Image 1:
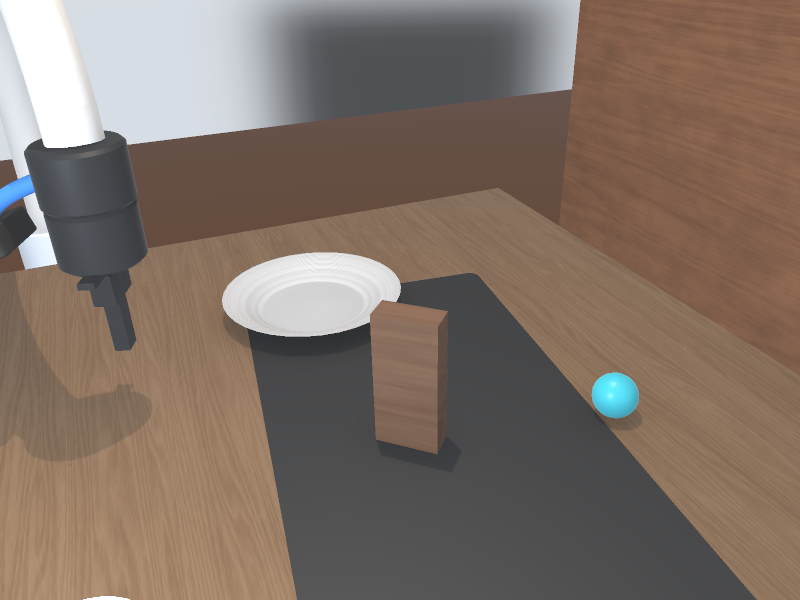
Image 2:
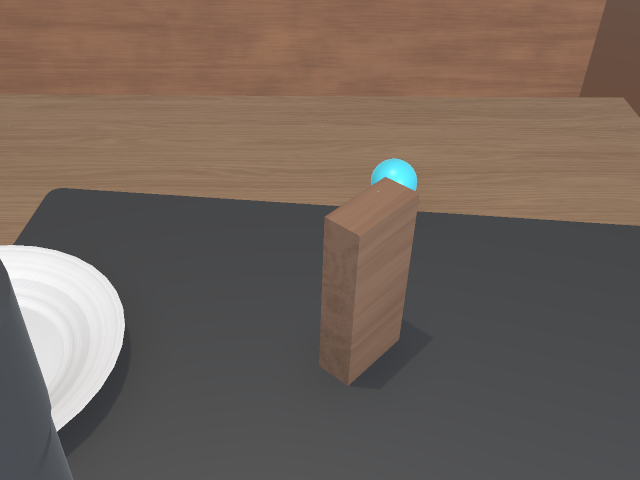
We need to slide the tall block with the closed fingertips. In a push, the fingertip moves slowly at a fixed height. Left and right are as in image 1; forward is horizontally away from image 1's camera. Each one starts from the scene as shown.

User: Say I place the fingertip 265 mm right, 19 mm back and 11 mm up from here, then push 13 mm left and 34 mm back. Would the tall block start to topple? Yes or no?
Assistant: Yes

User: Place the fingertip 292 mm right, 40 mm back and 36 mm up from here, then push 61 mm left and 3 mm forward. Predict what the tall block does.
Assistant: It starts to tip over.

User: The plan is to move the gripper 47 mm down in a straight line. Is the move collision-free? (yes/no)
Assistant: yes
